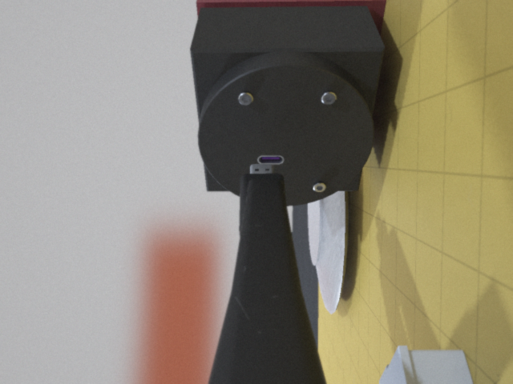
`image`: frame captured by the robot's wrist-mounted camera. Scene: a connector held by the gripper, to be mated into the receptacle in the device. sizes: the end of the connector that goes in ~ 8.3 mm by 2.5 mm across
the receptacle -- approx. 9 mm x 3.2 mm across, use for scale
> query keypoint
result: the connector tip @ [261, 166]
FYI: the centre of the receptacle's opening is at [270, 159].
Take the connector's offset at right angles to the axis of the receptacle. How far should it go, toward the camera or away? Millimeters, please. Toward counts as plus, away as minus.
-5 mm
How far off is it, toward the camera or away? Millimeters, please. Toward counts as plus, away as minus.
+5 mm
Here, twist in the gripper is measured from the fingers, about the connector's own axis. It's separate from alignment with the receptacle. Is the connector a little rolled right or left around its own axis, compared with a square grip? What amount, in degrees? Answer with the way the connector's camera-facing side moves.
0 degrees
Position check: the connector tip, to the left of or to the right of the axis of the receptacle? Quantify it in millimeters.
3 mm left
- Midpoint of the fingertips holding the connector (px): [265, 203]
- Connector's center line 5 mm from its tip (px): [262, 175]
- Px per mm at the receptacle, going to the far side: 2.1
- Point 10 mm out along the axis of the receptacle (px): [271, 177]
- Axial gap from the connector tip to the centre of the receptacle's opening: 10 mm
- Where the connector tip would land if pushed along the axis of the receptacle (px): [261, 149]
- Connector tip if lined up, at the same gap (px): [271, 177]
